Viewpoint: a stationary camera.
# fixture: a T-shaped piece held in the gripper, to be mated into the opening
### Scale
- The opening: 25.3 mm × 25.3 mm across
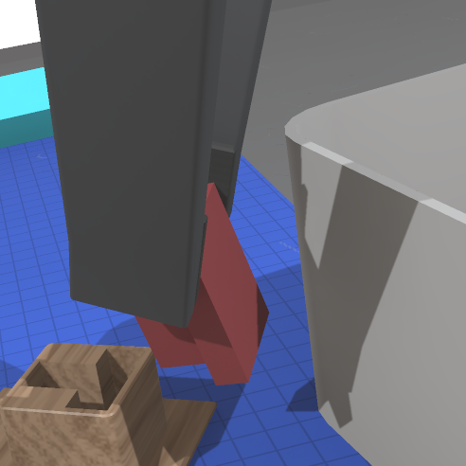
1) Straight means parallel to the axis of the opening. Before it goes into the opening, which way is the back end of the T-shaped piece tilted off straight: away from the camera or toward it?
The back end is tilted 5° toward the camera.

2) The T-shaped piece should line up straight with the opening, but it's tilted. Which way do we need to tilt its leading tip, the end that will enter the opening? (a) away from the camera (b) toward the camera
b

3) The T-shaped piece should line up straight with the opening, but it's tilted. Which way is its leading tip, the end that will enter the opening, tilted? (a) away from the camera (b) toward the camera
a

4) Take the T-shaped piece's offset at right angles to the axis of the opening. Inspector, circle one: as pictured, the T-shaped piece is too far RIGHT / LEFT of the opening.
Right

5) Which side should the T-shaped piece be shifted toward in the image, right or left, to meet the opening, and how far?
Left, 30 mm

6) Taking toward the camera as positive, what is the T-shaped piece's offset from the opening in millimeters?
15 mm

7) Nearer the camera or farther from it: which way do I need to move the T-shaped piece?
Farther from it.

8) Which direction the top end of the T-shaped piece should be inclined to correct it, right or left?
It should be inclined to the right.

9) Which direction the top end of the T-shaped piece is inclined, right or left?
It is inclined to the left.
